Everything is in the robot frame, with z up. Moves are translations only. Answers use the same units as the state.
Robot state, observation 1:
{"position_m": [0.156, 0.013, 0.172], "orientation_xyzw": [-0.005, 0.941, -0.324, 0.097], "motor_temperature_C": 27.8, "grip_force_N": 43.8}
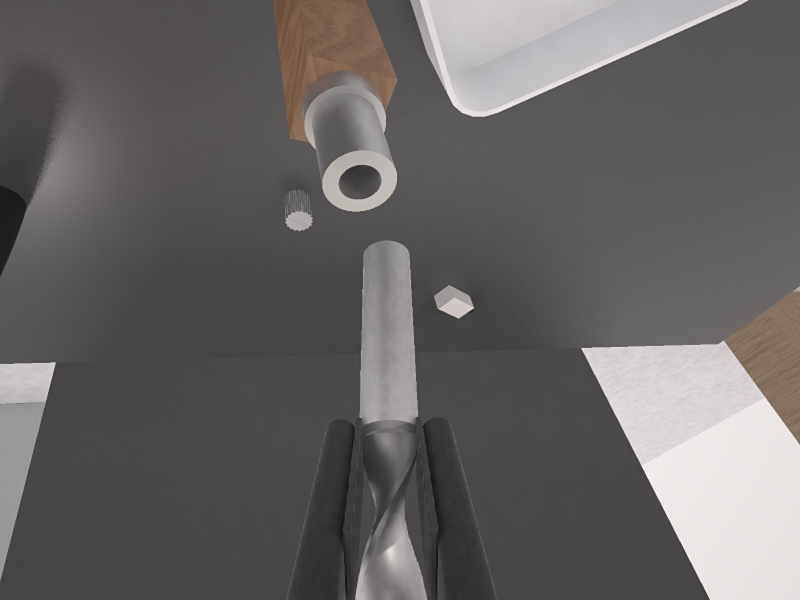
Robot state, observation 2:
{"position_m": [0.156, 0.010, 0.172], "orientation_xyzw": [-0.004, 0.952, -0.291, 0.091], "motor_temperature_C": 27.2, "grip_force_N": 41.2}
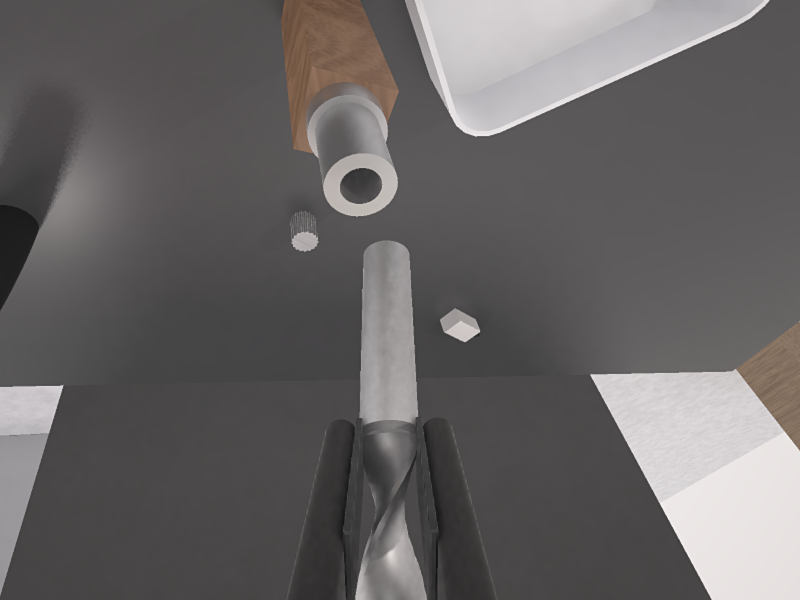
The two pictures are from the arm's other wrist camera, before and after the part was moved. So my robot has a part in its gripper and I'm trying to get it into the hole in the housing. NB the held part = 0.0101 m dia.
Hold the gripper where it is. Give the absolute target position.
[0.156, 0.010, 0.172]
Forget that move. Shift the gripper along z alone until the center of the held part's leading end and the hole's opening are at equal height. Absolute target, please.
[0.156, 0.010, 0.152]
